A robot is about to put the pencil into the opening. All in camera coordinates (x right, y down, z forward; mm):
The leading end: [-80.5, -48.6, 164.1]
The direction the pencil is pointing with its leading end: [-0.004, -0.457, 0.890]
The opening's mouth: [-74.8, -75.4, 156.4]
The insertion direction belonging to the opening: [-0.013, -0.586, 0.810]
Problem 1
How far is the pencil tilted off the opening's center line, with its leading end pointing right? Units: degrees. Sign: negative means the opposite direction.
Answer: 0
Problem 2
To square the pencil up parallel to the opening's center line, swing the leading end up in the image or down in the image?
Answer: up
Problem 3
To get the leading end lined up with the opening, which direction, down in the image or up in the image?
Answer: up
